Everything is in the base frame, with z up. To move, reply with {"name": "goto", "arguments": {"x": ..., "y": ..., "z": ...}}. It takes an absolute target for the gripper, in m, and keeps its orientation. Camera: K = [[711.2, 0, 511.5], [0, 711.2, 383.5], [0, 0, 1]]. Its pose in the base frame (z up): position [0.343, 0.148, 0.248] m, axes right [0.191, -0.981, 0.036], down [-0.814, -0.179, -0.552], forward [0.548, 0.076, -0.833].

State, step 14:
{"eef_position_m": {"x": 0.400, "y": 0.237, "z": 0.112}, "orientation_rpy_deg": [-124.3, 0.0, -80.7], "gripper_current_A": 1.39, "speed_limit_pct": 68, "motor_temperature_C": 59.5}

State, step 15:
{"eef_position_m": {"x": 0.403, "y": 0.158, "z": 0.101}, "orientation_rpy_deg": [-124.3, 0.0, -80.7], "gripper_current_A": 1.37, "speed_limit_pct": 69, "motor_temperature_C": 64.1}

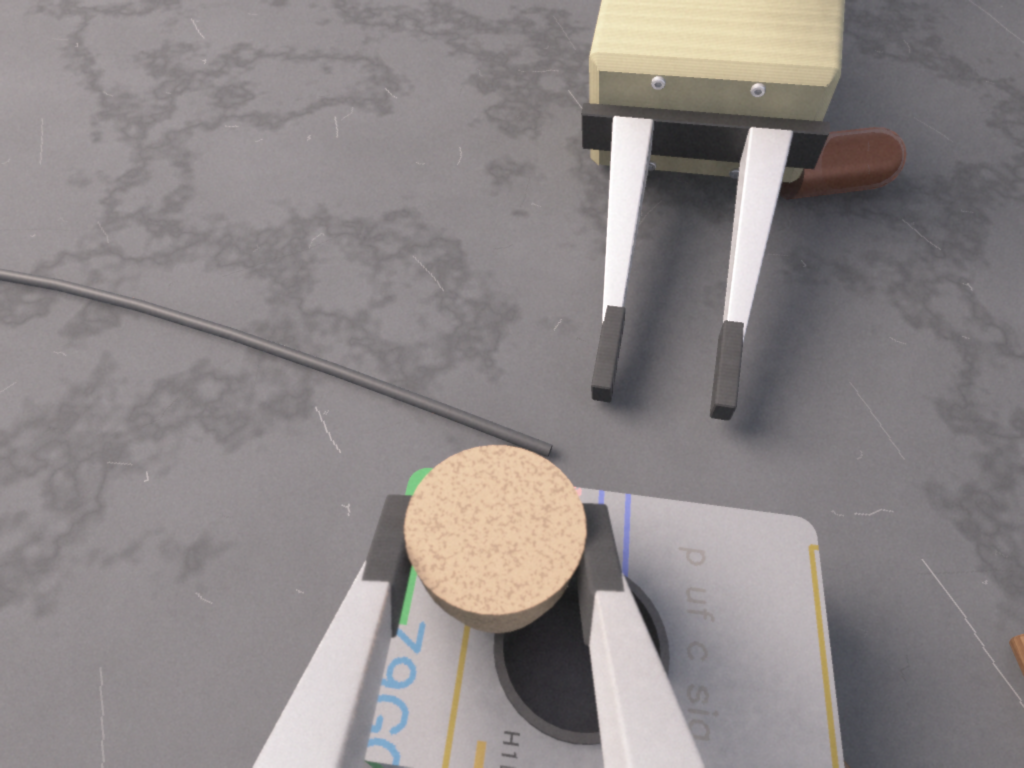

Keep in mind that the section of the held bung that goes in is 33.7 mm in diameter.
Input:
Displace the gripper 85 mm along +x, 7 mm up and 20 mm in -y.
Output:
{"name": "goto", "arguments": {"x": 0.488, "y": 0.138, "z": 0.108}}
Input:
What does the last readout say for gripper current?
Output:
1.37 A
